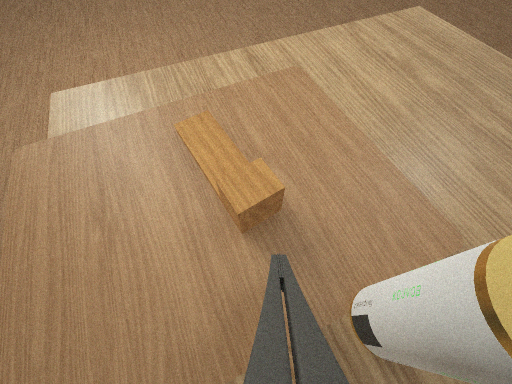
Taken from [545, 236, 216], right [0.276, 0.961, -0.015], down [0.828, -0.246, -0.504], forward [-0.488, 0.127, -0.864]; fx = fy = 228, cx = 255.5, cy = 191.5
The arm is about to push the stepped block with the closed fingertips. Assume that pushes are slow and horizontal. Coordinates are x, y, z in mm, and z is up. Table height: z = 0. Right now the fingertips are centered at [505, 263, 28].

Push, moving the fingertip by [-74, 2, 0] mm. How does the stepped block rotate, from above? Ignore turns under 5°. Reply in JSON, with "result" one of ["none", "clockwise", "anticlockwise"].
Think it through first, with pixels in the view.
The push goes from [278, 260] to [255, 185].
In the view, it goes mostly up.
The center of mass is at [231, 173]. Projected to the push's height, it's at [230, 165].
The push's line passes right of the center of mass.
Pushing up, right of the center of mass, turns it counterclockwise.
Answer: {"result": "anticlockwise"}

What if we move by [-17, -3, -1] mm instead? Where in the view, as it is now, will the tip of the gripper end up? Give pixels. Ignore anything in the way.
[268, 241]

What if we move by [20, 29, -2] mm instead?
[321, 275]

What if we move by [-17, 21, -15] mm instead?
[292, 239]

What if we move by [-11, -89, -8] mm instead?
[169, 280]

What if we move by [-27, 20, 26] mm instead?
[294, 211]
